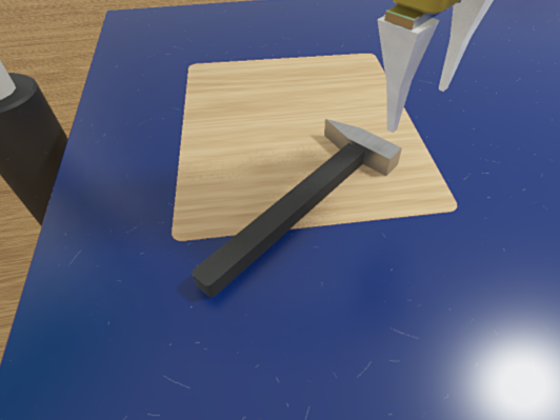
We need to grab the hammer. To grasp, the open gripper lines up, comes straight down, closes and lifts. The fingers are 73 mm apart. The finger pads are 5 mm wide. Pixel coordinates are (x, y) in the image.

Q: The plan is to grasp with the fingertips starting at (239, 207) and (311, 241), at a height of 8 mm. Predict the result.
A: It swings in the fingers, since they grip too far from its center of mass.
